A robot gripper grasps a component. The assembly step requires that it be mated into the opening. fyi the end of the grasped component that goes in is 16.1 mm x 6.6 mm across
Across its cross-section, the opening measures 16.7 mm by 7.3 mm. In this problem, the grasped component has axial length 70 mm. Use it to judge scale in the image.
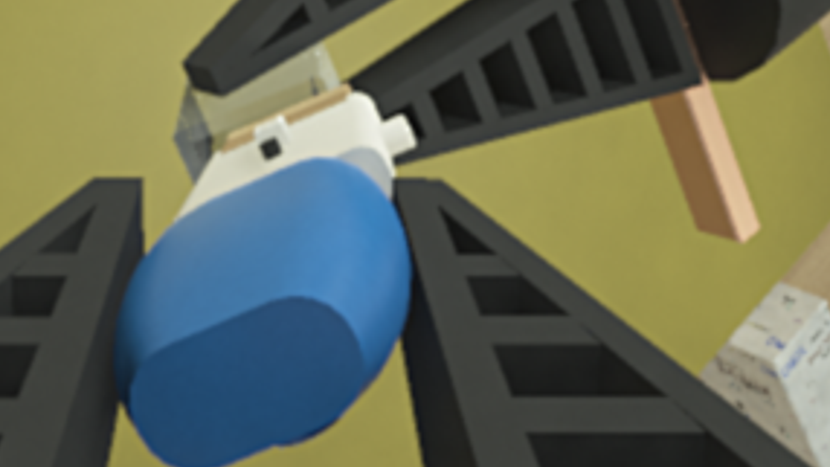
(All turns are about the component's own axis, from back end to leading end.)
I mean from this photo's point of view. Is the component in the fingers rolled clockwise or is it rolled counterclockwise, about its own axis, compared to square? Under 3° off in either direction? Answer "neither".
counterclockwise
